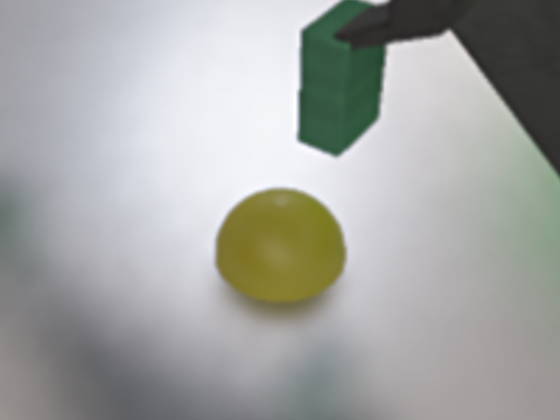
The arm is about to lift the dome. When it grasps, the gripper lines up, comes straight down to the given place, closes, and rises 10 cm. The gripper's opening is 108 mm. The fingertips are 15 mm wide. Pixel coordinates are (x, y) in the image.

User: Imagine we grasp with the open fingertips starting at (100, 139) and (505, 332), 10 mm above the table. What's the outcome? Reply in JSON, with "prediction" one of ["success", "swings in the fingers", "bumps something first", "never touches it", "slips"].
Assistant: {"prediction": "slips"}
